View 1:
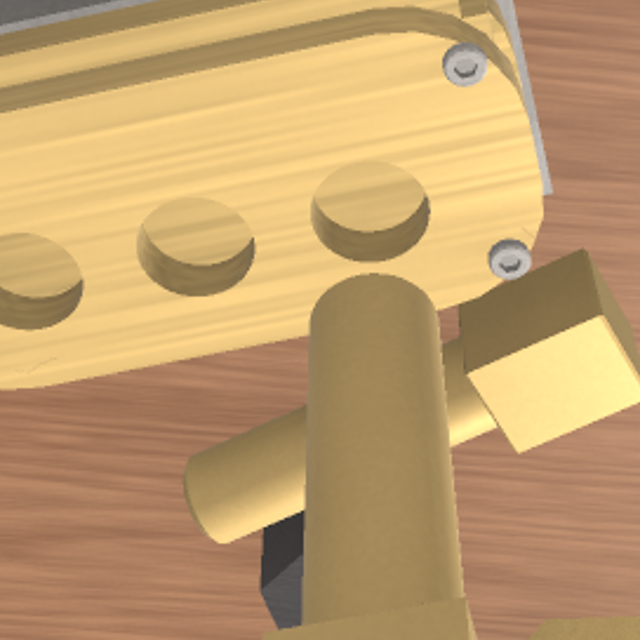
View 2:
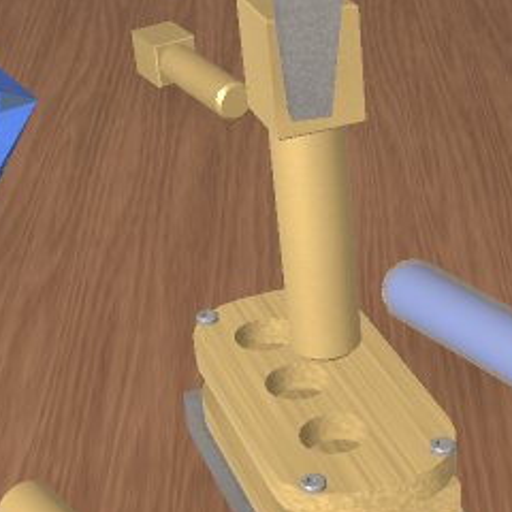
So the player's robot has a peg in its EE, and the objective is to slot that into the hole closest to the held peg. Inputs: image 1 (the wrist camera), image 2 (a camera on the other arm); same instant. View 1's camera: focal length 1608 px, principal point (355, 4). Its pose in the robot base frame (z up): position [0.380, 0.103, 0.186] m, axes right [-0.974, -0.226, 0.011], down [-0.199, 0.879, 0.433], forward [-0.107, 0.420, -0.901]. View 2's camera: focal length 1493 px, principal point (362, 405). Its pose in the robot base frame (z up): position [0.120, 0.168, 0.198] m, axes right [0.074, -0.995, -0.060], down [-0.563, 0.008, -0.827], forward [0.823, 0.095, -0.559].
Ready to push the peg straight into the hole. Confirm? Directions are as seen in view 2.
Yes. It's lined up and straight, so slide it straight in.
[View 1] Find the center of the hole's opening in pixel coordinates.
(370, 212)
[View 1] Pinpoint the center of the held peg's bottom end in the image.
(373, 319)
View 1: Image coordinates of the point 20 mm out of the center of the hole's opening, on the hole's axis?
(373, 319)
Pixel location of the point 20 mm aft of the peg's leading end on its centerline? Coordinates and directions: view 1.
(378, 453)
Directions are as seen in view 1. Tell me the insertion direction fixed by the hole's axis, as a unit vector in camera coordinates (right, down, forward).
[-0.01, -0.43, 0.90]
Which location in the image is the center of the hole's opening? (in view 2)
(334, 433)
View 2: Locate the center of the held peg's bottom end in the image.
(326, 345)
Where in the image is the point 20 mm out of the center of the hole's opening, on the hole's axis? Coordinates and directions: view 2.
(326, 345)
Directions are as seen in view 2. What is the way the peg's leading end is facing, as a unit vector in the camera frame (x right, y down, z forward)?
[0.06, 0.83, 0.56]
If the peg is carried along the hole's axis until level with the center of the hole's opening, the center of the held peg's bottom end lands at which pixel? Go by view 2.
(333, 433)
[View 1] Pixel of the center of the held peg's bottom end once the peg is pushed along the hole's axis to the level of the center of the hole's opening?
(370, 213)
